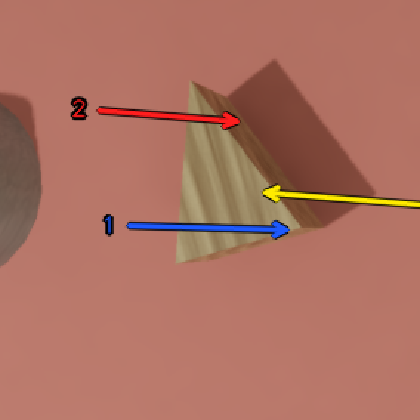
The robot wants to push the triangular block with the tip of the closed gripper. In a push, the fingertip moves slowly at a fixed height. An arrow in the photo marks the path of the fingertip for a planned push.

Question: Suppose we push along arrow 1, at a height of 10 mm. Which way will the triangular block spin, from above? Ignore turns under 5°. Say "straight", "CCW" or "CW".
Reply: CCW
